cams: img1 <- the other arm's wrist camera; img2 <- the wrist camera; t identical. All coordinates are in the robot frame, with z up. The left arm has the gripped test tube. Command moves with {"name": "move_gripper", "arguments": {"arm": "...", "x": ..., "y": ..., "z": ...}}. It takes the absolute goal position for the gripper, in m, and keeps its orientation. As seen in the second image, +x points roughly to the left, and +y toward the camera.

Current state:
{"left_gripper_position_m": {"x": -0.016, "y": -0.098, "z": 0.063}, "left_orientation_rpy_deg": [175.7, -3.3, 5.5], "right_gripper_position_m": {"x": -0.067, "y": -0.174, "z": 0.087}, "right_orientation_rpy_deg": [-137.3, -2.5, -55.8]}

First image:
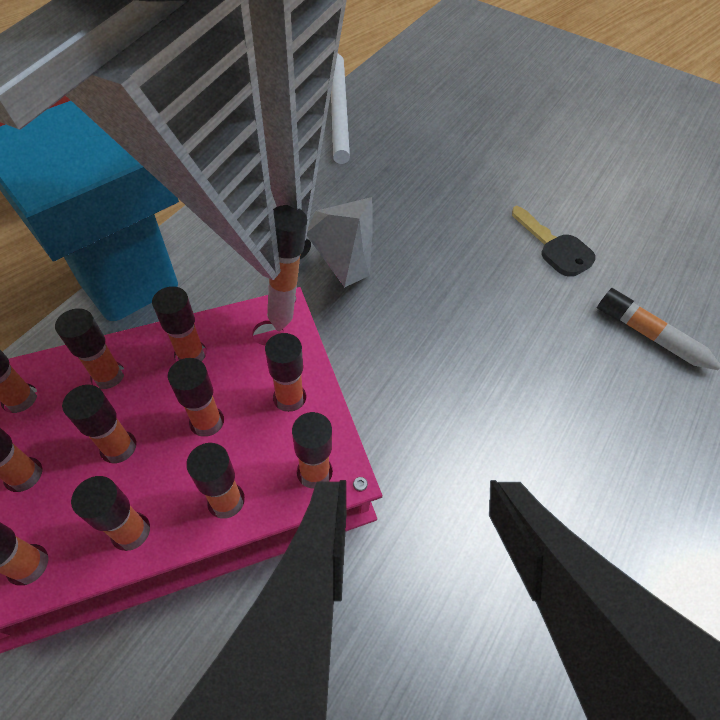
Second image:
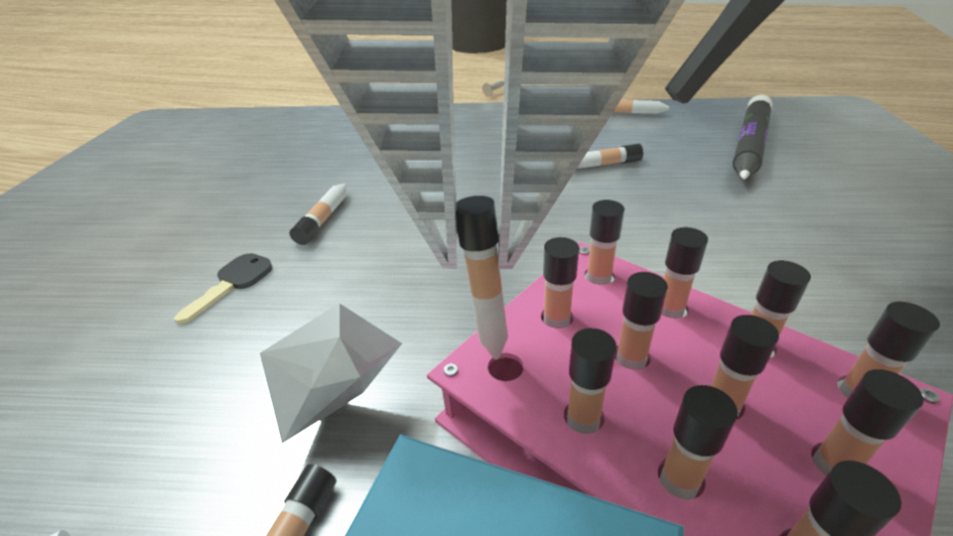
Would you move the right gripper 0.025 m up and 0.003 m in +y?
{"name": "move_gripper", "arguments": {"arm": "right", "x": -0.067, "y": -0.171, "z": 0.112}}
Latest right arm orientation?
[-137.3, -2.5, -55.8]
